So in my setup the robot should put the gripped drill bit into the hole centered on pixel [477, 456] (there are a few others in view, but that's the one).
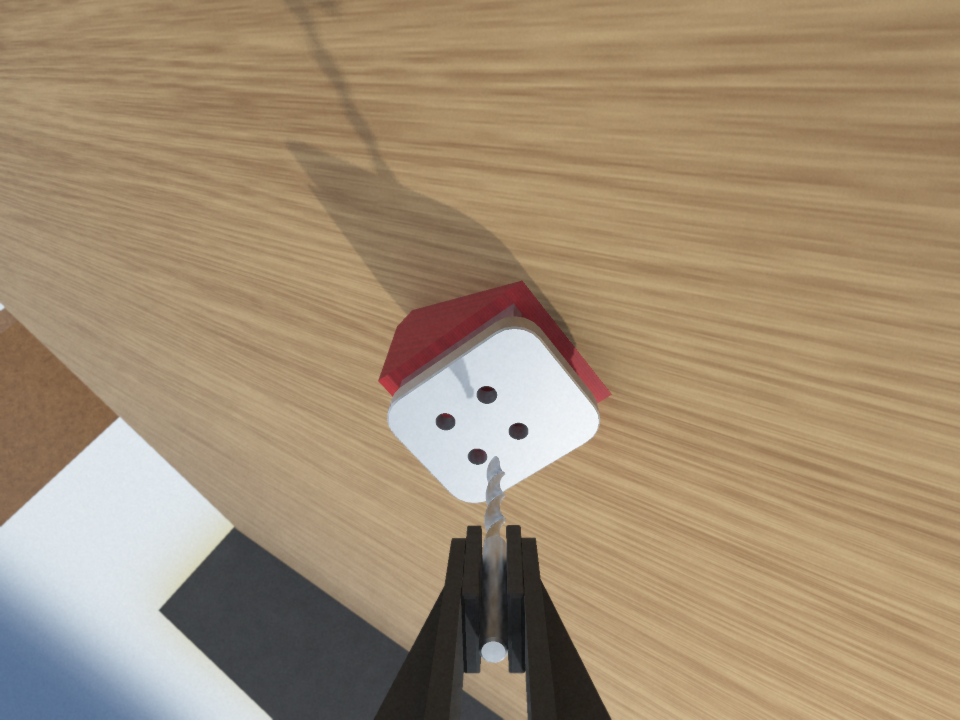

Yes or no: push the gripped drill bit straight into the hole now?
No. Tilt the gripped drill bit's tail end 11.9° to the far side, pivoting on its leading end. Shift the gripped drill bit 4.1 mm left and 5.1 mm to the far side. Then push it straight in.
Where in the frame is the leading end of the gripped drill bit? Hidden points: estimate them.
[496, 464]
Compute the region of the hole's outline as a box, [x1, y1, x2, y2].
[467, 448, 487, 464]
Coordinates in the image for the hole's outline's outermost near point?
[477, 448]
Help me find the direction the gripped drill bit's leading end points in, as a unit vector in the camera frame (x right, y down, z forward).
[0.03, -0.27, 0.96]
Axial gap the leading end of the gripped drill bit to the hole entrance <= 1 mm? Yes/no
No
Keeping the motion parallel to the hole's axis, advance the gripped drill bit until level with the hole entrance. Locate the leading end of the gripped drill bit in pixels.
[497, 438]
